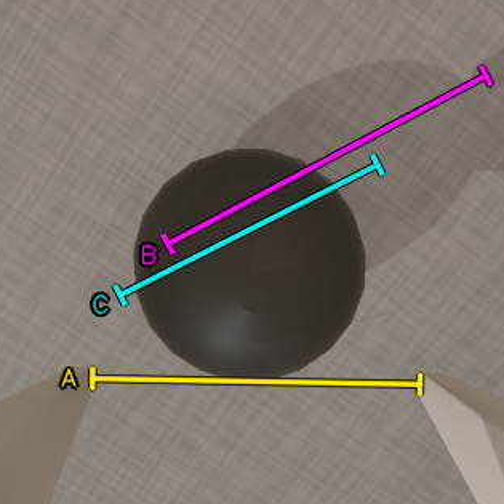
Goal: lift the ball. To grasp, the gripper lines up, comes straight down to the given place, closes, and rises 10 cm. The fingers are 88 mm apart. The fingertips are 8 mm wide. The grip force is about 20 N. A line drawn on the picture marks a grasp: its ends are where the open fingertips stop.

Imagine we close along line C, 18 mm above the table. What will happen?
It's held firmly, and lifts cleanly.
